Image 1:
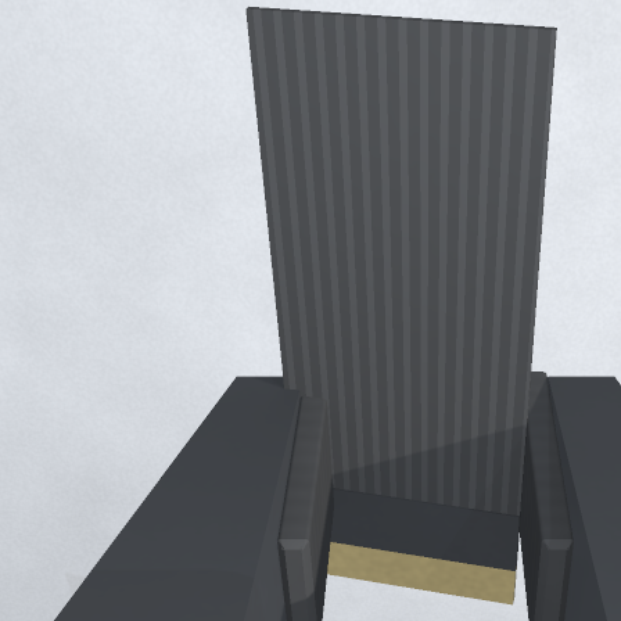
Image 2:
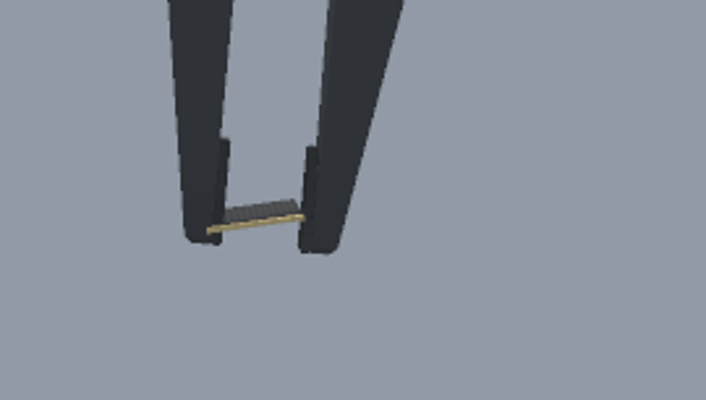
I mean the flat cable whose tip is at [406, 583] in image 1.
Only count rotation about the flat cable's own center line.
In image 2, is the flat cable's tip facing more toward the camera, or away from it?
Toward

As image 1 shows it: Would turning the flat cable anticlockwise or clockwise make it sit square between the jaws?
Anticlockwise

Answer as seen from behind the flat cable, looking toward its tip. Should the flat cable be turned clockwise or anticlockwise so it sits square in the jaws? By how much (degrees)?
Anticlockwise, 13 deg
